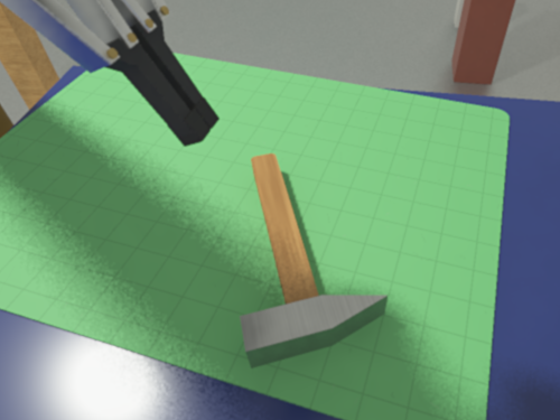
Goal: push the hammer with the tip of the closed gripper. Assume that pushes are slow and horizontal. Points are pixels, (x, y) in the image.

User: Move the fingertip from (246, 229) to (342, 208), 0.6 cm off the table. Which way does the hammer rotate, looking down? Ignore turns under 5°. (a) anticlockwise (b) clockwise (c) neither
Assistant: b
